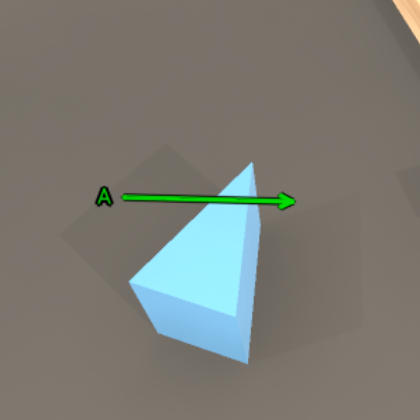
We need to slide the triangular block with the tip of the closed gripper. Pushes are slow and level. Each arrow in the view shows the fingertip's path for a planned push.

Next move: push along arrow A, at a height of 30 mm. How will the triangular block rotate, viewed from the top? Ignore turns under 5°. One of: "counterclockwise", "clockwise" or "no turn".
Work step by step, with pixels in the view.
The push goes from (124, 197) to (292, 201).
In the view, it goes mostly right.
The center of mass is at (215, 278). Projected to the push's height, it's at (209, 257).
The push's line passes above the center of mass.
Pushing right, above the center of mass, turns it clockwise.
Answer: clockwise
